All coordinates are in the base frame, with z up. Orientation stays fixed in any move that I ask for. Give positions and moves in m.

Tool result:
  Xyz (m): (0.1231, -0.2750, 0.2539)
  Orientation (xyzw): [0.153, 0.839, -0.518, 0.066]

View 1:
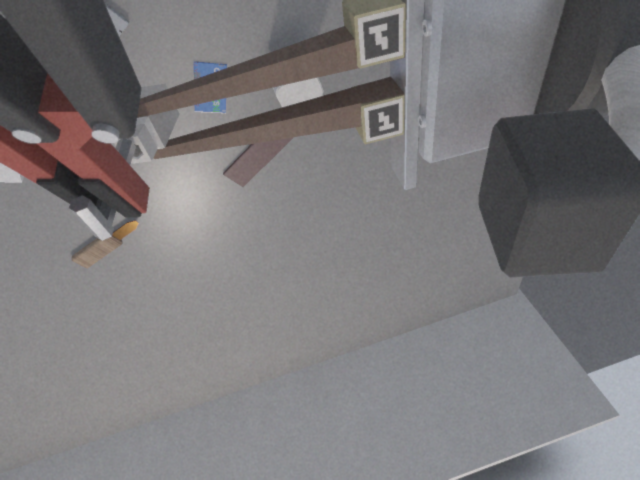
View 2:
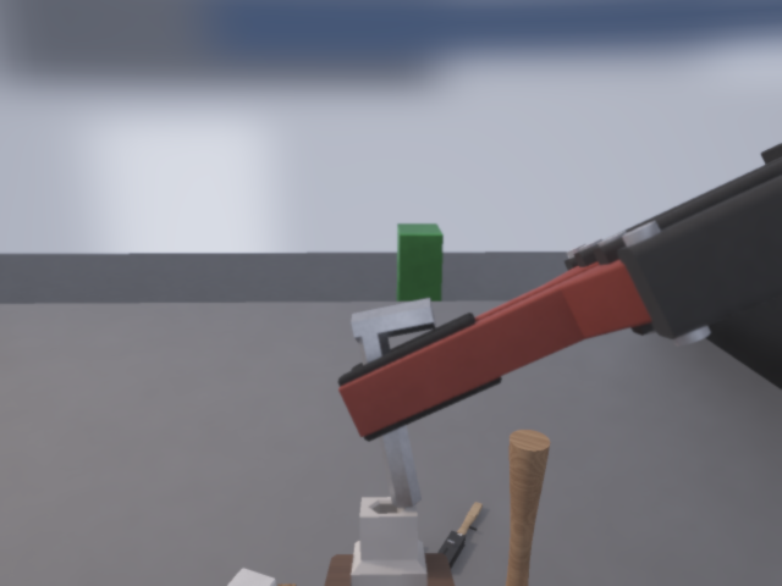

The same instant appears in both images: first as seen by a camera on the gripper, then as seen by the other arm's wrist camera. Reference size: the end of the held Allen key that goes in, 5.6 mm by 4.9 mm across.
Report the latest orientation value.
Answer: [0.153, 0.839, -0.518, 0.066]

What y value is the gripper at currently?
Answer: -0.2750 m
